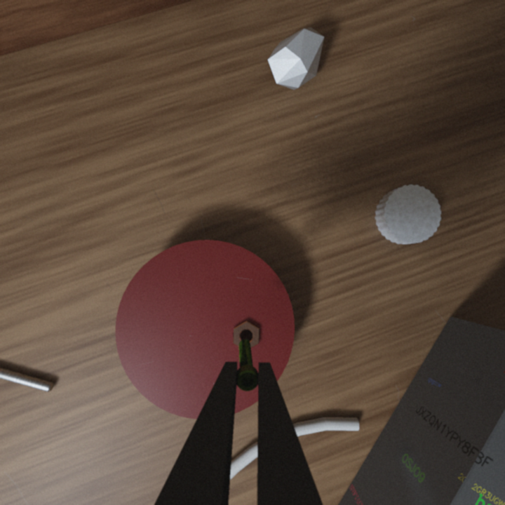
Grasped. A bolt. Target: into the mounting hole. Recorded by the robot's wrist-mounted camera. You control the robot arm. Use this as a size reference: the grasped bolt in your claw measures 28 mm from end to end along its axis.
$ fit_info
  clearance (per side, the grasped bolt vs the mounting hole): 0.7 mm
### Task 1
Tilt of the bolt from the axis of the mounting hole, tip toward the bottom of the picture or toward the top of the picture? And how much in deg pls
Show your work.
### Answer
Tip at (244, 344)
20 mm back along its center line: (246, 369)
If it were straight, that would be at (246, 358)
The difference has a component of 10.9 px toward the bottom of the picture
At about 2.81 px/mm, that's 10.9 / 2.81 = 3.9 mm
Its back end leans asin(3.9 / 20) = 11° that way, so its tip points toward the top of the picture
So: Up, 11°
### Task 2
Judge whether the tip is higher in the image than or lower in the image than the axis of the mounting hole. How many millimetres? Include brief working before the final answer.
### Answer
Tip at (244, 344), mounting hole at (246, 336)
Gap along the axis ≈ 25.8 mm
Pushed straight in, it lands at (243, 331)
Its miss has a component of 5.1 px toward the top of the picture
Scale that way ≈ 2.01 px/mm
Offset = 5.1 / 2.01 = 2.5 mm
So: Higher, 2.5 mm
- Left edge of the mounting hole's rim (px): (239, 336)
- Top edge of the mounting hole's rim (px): (246, 329)
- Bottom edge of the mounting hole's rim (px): (246, 342)
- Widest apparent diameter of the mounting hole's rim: 13 px
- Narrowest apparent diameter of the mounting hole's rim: 13 px
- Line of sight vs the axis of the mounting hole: 13°
